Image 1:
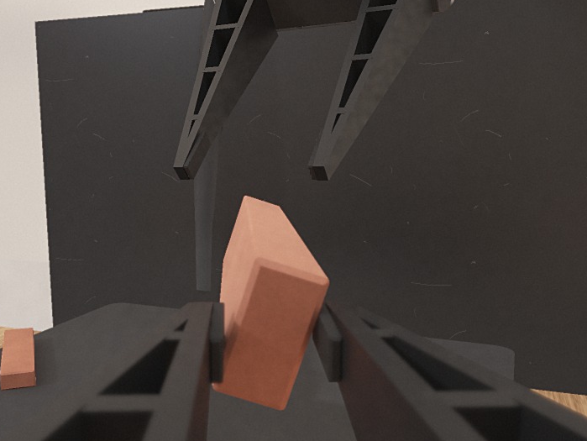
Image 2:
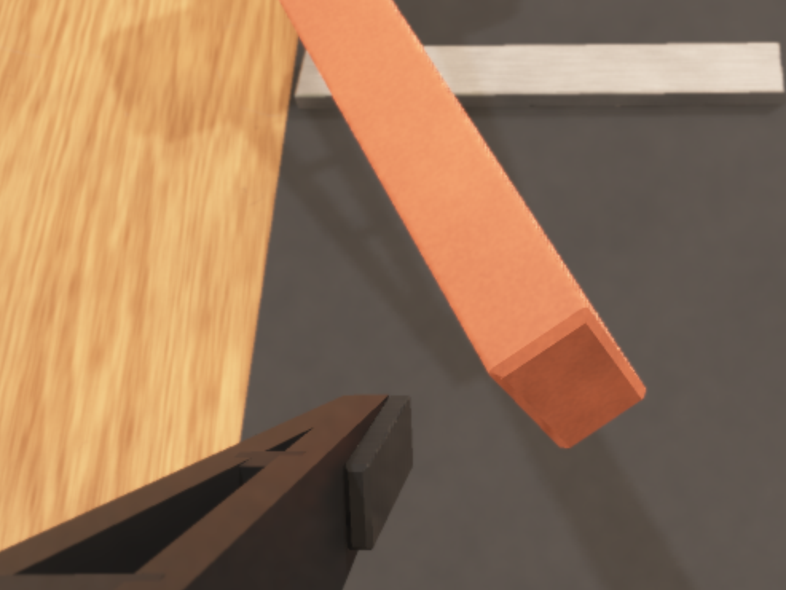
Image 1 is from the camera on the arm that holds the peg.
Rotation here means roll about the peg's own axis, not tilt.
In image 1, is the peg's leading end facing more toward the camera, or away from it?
Away

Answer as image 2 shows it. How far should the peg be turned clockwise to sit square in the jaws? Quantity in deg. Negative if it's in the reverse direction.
18

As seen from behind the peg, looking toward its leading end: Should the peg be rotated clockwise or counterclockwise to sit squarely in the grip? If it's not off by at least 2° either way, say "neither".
Counterclockwise
